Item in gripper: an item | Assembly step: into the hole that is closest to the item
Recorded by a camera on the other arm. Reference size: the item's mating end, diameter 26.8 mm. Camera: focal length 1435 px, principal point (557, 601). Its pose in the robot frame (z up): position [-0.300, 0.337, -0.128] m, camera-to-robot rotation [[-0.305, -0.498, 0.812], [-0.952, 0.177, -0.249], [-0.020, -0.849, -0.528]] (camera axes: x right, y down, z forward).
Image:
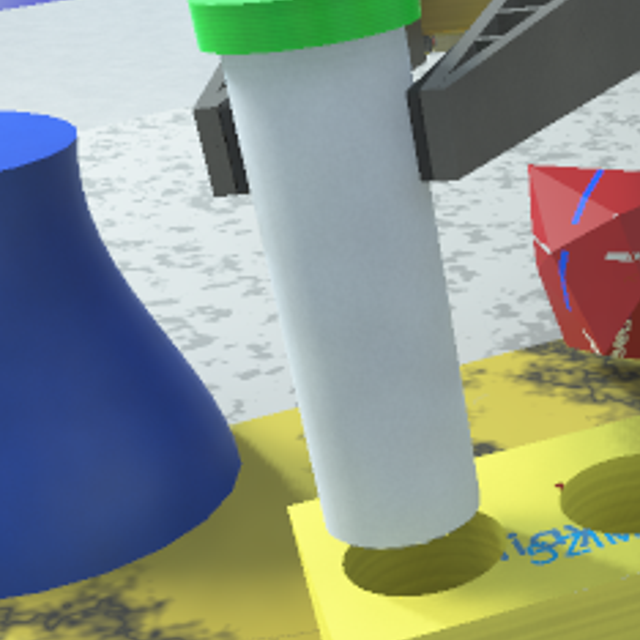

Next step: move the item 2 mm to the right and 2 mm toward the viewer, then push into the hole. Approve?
No. Swing the item's back end 3 deg toward the viewer, pivoting on its leading end. Then make that move, and slide it straight in.

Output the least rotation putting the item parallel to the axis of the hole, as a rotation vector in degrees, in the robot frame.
[-1, -3, 0]

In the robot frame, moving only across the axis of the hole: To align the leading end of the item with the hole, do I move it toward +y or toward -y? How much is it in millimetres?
2 mm -y

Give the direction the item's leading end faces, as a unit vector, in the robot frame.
[-0.05, -0.09, -1.00]

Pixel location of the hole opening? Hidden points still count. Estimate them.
(424, 550)

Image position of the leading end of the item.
(404, 514)

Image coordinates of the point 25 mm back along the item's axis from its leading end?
(377, 378)

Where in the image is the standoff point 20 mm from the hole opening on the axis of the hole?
(404, 447)

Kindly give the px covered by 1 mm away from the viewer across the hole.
2.9

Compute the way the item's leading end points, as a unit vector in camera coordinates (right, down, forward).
[0.12, 0.85, 0.51]

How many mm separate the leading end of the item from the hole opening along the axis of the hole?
7 mm

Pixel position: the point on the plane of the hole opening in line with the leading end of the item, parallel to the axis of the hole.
(410, 547)
